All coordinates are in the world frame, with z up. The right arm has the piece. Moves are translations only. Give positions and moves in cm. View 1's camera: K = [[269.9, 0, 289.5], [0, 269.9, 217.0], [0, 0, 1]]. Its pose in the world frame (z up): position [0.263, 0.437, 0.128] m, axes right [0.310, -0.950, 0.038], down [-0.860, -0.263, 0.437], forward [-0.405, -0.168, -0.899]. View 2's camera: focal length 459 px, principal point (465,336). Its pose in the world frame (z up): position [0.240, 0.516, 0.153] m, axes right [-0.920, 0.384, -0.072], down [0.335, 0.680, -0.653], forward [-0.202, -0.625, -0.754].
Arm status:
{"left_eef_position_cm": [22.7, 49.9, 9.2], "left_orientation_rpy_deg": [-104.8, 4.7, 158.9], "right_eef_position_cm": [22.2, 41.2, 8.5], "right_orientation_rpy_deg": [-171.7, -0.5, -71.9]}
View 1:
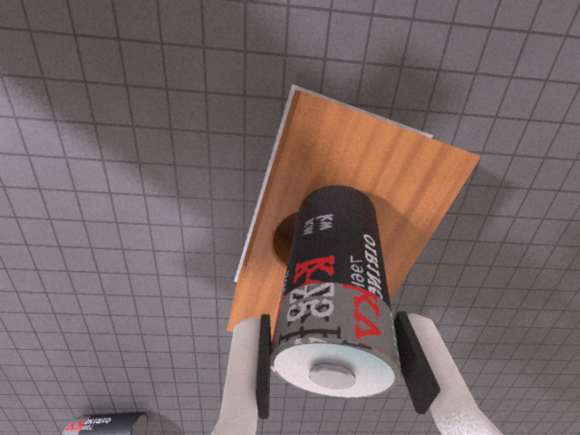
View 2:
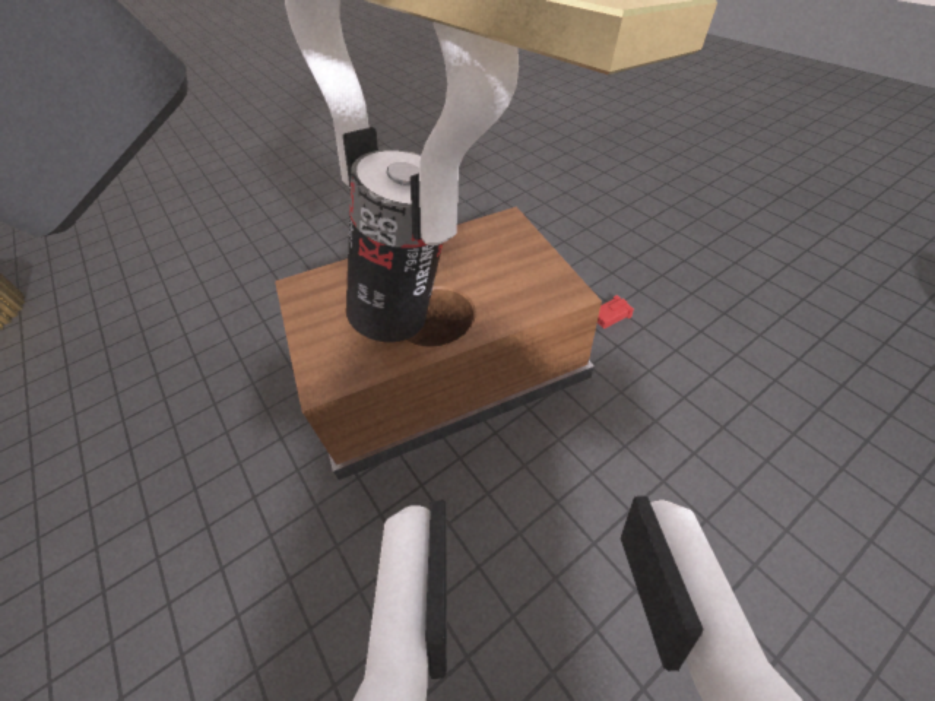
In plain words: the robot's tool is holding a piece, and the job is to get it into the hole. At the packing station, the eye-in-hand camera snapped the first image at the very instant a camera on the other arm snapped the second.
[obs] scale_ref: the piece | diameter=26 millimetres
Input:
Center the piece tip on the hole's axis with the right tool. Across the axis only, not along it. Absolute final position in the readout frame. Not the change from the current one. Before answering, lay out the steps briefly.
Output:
Now at [22.2, 41.2, 8.5]
Move by [-1.5, 0.5, 0.0]
x: 22.2 - 1.5 = 20.7
y: 41.2 + 0.5 = 41.7
z: 8.5 + 0.0 = 8.5
Answer: [20.7, 41.7, 8.5]
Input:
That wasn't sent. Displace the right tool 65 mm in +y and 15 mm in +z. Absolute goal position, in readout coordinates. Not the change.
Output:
[22.2, 47.7, 10.0]
